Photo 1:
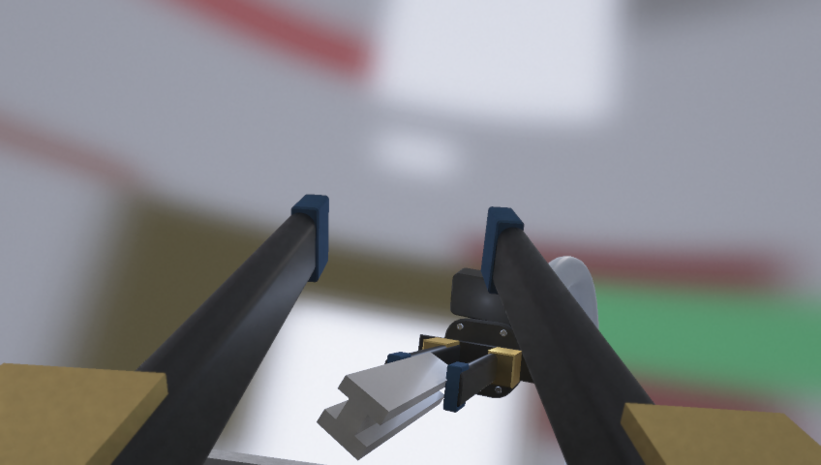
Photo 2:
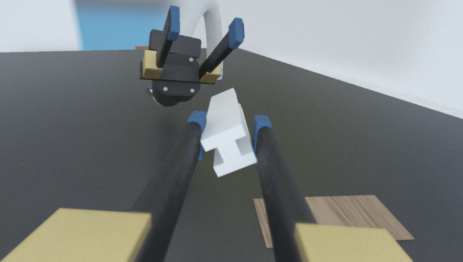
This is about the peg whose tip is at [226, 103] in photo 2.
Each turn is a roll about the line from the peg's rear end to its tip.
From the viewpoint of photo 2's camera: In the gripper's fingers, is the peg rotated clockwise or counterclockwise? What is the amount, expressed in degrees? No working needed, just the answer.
26 degrees counterclockwise

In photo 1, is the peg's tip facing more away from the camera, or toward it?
toward

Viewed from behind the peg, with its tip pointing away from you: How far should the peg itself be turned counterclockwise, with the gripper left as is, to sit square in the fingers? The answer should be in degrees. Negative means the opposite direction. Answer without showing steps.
-26
